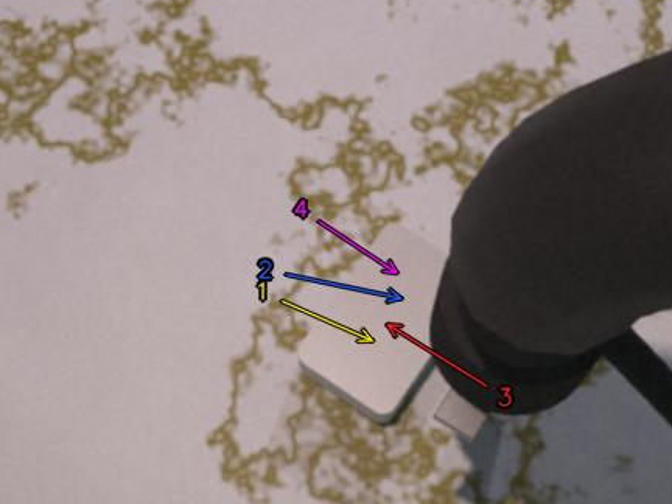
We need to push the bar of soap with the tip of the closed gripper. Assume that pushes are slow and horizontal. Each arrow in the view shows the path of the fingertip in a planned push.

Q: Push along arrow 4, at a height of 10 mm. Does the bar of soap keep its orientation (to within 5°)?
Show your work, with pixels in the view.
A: The push goes from (318, 221) to (396, 272).
In the view, it goes mostly right.
The center of mass is at (387, 322).
The push's line passes above the center of mass.
Pushing right, above the center of mass, turns it clockwise.
Answer: No
